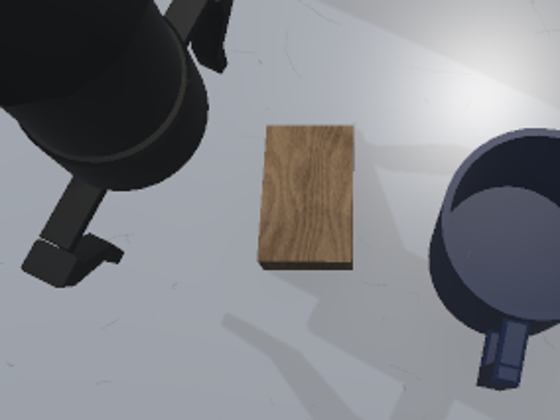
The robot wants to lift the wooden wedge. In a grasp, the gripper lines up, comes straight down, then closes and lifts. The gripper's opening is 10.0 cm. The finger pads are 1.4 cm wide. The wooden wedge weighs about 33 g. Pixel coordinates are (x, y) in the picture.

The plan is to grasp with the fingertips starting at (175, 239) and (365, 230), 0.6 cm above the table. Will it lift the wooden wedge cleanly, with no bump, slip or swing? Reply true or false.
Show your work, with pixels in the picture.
Way in: clear.
The fingers overlap it by 1.8 cm from their tips.
Width at the pads: 4.8 cm
Once gripped, the pads press on it about 5° from head-on.
Weight: about 33 g
Center of mass: (307, 212), 1.0 cm horizontally from the middle of where it's gripped
The pads can hold that.
Answer: true
